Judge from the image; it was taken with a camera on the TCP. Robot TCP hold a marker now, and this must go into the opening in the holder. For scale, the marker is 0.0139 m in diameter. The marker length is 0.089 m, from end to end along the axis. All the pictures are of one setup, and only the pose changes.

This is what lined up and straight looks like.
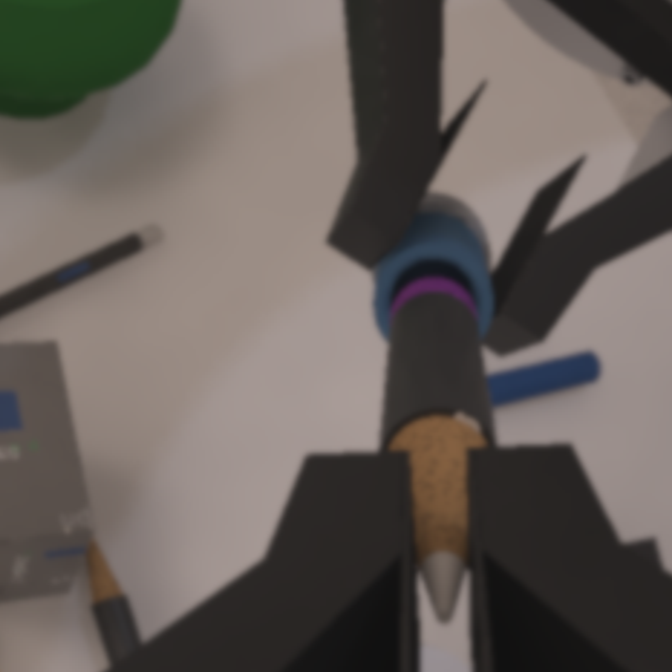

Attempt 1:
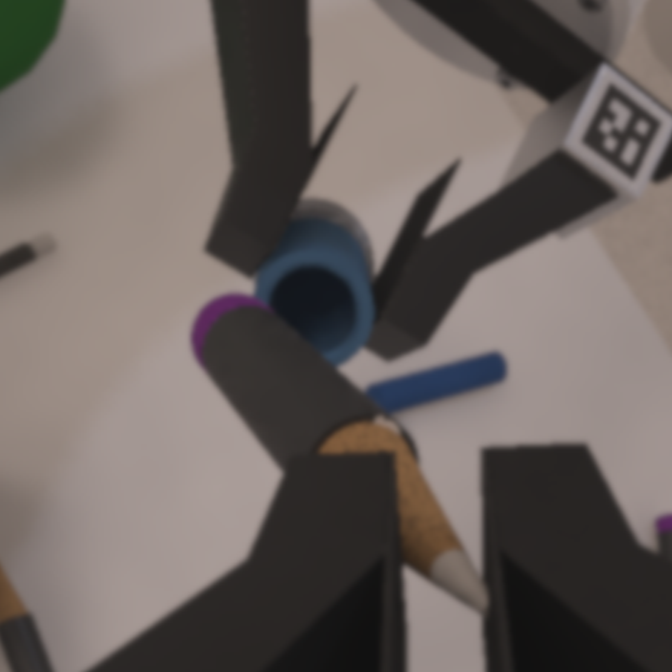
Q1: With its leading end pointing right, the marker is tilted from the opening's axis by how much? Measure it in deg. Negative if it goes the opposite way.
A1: -18
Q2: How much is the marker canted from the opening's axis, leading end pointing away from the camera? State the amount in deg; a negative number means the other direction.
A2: 5
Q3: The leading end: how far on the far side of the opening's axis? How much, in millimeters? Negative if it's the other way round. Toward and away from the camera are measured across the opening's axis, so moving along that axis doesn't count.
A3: 3
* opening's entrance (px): (312, 312)
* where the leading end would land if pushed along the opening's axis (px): (239, 315)
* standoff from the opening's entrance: 12 mm

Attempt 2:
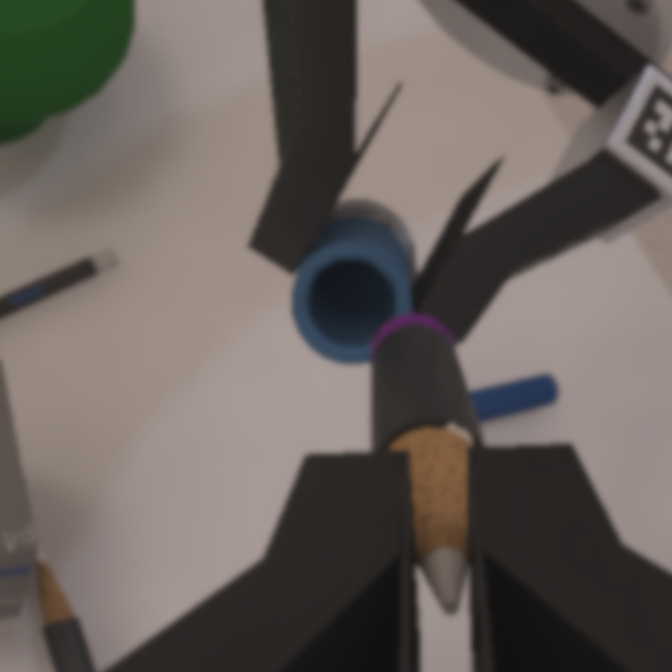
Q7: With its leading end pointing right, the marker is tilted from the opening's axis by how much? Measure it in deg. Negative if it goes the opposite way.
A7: -1
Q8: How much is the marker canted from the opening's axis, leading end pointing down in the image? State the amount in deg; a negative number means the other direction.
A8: 2
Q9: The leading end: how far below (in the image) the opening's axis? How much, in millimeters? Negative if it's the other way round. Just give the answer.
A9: 6
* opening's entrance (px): (351, 305)
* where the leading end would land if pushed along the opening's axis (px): (412, 341)
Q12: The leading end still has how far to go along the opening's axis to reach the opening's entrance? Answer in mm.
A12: Can't tell exactly from nearly end-on: about 4 to 23 mm. A look from the side would help.

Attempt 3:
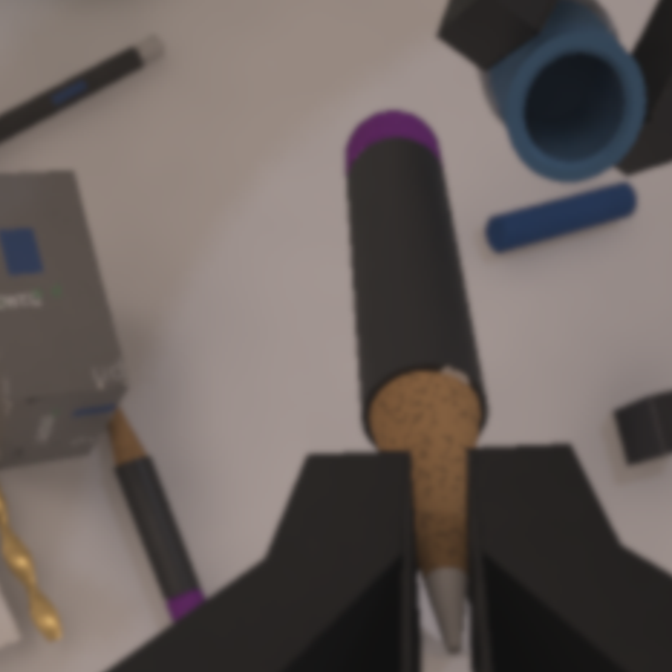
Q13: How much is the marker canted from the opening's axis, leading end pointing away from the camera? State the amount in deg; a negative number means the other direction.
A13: -11
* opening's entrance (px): (575, 110)
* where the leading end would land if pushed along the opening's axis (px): (392, 147)
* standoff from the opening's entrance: 4 mm

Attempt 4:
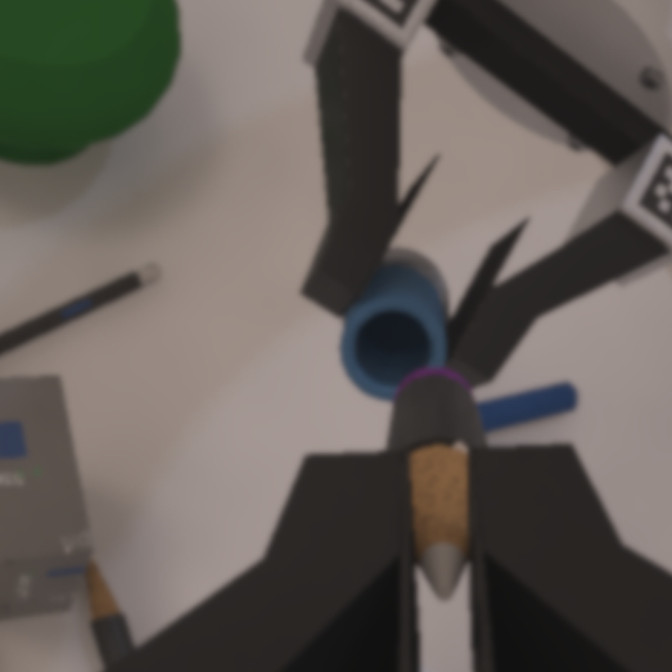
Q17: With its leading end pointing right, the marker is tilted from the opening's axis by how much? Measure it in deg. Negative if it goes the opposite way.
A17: 0
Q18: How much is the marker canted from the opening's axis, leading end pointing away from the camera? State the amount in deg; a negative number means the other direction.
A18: 9
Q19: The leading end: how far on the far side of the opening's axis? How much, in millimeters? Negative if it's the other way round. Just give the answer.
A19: 1
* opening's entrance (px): (392, 350)
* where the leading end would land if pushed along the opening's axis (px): (432, 359)
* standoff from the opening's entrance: 28 mm

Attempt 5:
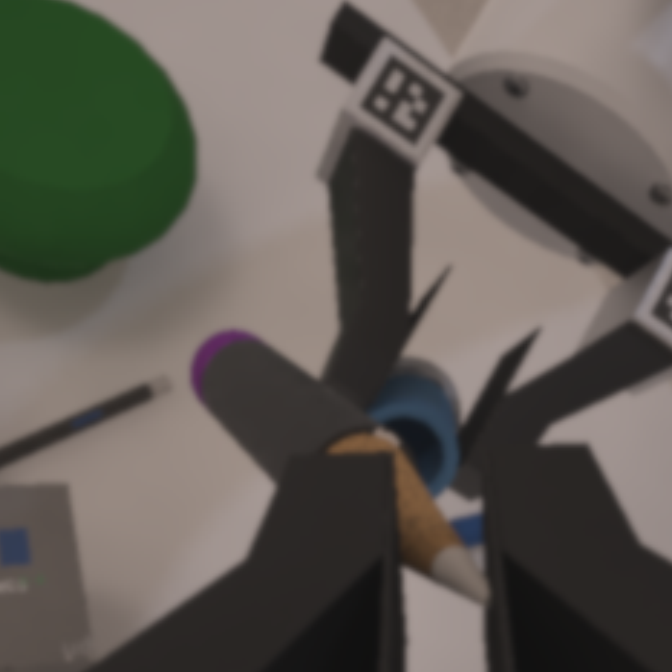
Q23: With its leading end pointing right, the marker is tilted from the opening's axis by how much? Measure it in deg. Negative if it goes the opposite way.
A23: -24
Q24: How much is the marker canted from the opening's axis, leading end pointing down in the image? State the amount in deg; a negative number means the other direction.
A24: -2
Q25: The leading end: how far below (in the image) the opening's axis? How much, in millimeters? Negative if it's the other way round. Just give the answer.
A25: -20
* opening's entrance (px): (403, 457)
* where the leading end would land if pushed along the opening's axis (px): (254, 347)
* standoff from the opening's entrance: 22 mm

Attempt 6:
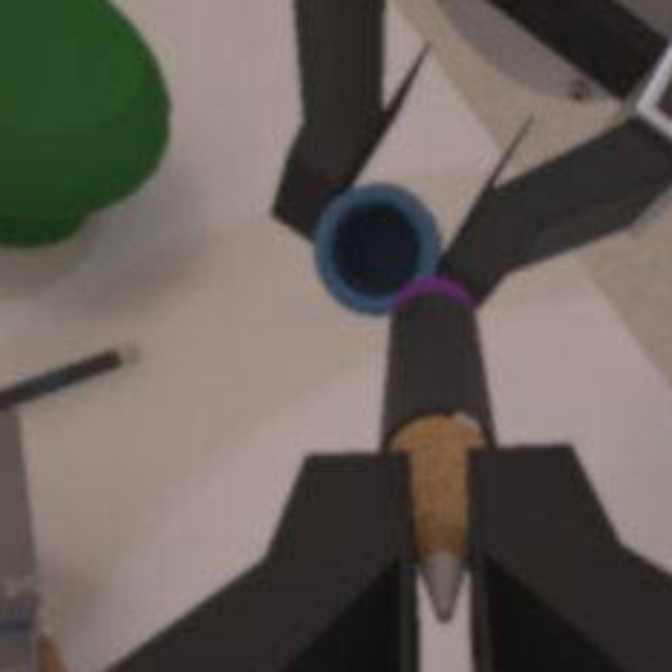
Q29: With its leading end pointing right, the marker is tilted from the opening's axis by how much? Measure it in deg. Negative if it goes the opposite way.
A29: 0
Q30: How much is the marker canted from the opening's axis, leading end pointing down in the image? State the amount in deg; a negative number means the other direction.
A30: -12
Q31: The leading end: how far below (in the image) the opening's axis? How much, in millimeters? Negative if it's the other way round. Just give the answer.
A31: 10
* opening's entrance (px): (375, 251)
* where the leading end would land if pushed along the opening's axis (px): (432, 318)
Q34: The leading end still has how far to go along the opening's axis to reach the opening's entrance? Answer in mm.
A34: Can't tell exactly from nearly end-on: about 0 to 19 mm. A look from the side would help.

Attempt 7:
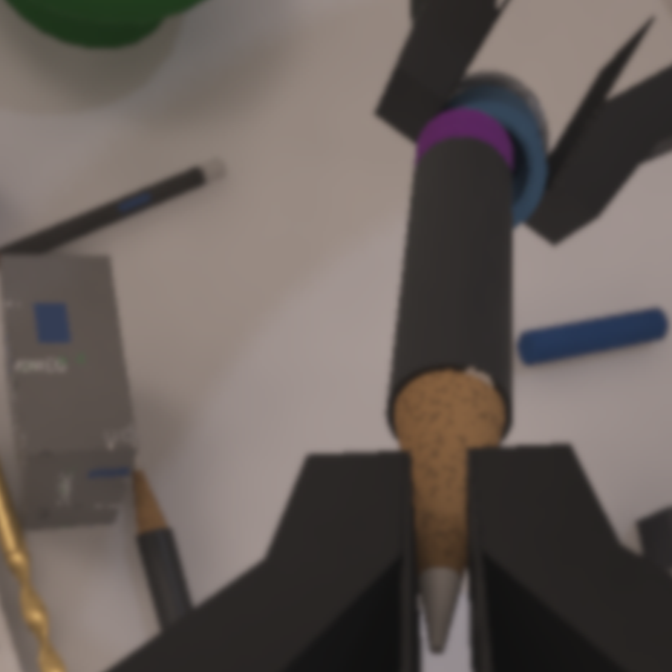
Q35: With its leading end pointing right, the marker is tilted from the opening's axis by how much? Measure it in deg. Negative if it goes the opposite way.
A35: -1
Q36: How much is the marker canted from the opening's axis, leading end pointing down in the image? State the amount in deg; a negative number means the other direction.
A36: -19
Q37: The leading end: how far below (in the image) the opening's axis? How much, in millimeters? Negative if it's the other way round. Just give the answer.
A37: -5
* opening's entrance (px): (481, 173)
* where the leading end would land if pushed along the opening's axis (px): (467, 140)
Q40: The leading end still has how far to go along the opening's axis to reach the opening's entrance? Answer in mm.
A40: Can't tell exactly from nearly end-on: about 10 to 29 mm. A look from the side would help.
